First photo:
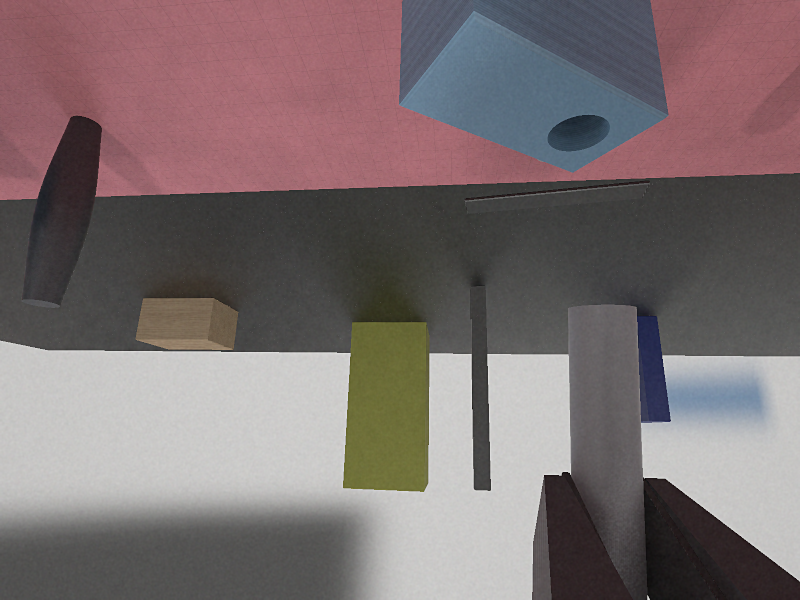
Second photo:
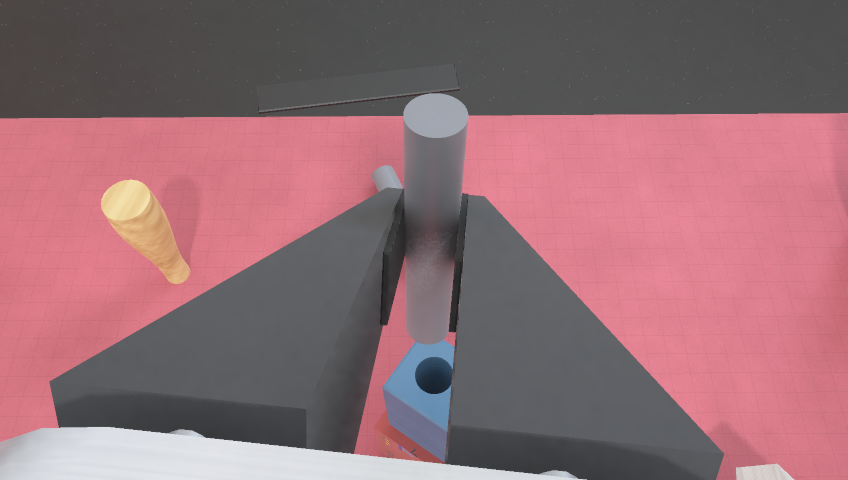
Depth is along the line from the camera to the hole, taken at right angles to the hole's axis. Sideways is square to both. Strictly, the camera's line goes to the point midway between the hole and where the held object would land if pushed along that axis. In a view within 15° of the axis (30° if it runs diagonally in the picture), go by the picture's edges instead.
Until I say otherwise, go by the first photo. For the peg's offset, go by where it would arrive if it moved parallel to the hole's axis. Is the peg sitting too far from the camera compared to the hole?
Yes

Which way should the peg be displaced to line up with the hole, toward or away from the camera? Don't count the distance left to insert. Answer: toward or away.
toward

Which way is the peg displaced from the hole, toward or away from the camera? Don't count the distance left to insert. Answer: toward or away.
away

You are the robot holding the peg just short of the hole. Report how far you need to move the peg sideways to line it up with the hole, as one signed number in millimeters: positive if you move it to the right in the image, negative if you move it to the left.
-1 mm

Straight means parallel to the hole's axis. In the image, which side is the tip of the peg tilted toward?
Right

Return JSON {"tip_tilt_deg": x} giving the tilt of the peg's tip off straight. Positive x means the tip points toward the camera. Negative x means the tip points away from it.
{"tip_tilt_deg": 8}

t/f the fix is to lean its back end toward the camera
true
